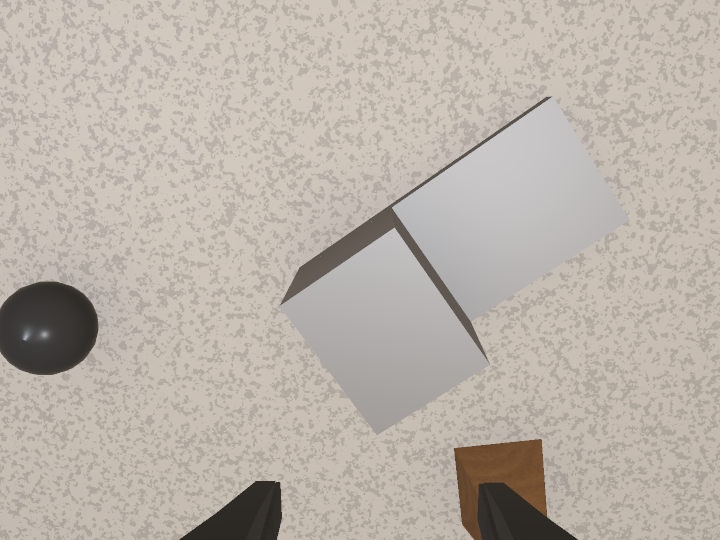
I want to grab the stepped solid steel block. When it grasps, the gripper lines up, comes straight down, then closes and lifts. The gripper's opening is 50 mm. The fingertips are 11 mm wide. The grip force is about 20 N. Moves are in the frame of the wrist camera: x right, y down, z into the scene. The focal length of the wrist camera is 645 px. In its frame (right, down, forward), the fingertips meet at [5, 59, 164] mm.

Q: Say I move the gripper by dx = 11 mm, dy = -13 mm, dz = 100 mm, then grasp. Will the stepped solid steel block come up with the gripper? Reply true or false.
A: false

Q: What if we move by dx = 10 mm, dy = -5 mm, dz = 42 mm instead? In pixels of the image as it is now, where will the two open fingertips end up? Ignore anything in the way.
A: [329, 438] and [486, 438]

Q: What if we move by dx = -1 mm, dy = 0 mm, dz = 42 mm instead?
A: [293, 453] and [450, 454]

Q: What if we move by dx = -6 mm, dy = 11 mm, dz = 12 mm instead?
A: [263, 524] and [447, 526]
